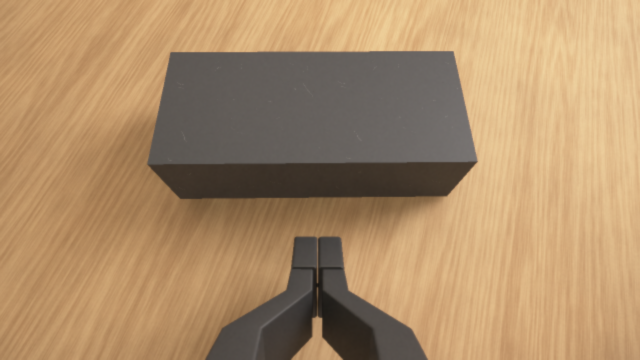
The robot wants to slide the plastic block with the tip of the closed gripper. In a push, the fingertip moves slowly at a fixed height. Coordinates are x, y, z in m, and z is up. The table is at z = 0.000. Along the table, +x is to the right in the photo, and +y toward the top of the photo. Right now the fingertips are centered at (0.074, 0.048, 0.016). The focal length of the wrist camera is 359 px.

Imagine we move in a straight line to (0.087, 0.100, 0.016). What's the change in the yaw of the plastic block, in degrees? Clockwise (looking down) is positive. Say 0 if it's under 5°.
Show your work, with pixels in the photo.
The push goes from (317, 261) to (346, 150).
In the photo, it goes mostly up.
The center of mass is at (313, 126).
The push's line passes right of the center of mass.
Pushing up, right of the center of mass, turns it counterclockwise.
Answer: -14
